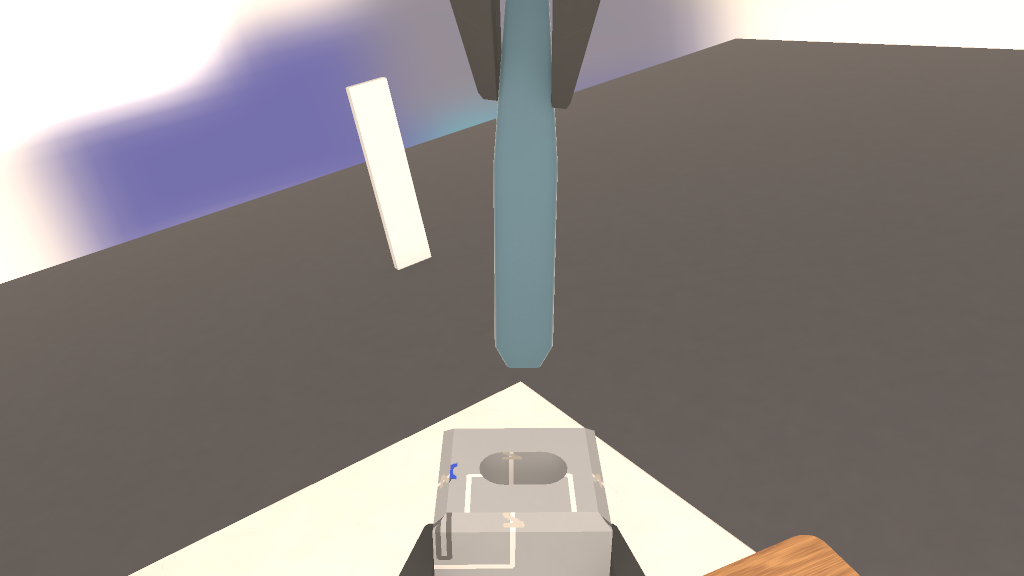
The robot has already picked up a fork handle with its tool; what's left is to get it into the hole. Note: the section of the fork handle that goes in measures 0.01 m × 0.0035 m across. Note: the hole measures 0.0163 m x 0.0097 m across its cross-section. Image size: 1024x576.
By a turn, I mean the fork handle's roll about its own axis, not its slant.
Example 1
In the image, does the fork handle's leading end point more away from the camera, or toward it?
Away
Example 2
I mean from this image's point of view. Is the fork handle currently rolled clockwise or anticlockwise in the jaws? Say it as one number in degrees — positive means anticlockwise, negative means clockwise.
+11.4
